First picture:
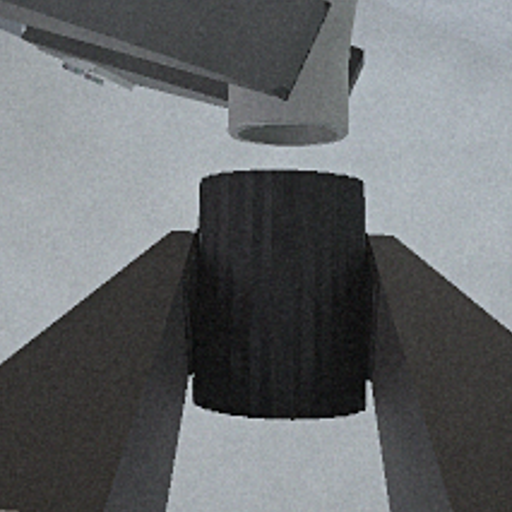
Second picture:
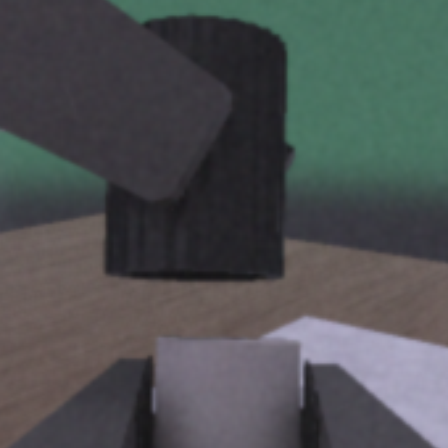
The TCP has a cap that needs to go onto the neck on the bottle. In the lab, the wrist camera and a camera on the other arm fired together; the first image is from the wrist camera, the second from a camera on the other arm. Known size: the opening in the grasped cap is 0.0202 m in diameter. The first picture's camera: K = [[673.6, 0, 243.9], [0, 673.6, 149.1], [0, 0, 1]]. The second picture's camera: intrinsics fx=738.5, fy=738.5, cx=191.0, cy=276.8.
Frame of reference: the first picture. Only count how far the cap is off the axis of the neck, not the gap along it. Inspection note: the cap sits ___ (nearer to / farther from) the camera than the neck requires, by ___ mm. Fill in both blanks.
Nearer to, 5 mm

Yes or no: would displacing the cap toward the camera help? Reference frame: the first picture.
No

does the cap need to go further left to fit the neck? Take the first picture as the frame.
no

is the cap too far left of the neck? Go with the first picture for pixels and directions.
yes
